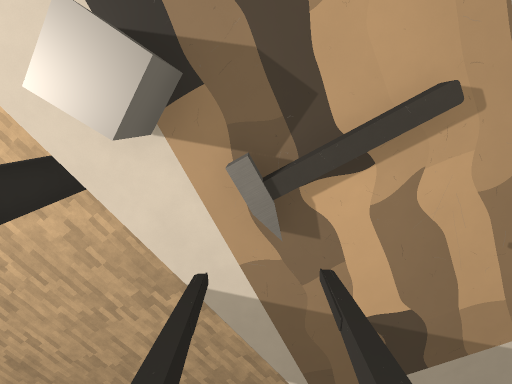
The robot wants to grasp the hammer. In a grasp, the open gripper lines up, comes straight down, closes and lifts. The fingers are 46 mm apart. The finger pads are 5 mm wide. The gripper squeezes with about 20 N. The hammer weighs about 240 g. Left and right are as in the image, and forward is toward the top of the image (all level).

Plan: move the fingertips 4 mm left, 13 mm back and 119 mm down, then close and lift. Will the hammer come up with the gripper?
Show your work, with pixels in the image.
Open fingertips: (229, 206) and (280, 204)
Their height above the table: 7 mm
Way in: clear.
The fingers overlap it by 14 mm from their tips.
Width at the pads: 21 mm
Once gripped, the pads press on it about 10° from head-on.
Weight: about 240 g
Center of mass: (267, 186), 19 mm horizontally from the middle of where it's gripped
The pads can hold that.
Answer: Yes.
